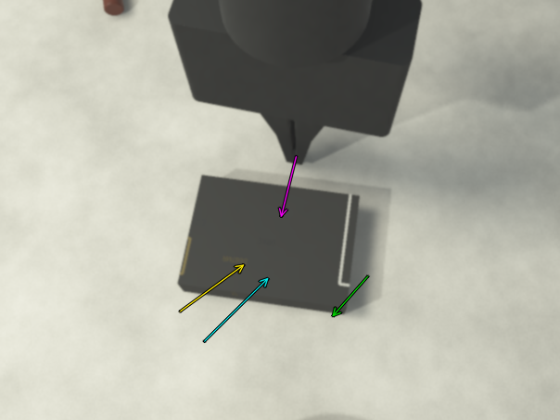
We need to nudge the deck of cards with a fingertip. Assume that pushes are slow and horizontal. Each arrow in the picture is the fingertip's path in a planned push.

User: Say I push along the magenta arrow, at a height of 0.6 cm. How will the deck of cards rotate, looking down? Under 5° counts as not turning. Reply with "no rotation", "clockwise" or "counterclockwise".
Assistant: no rotation
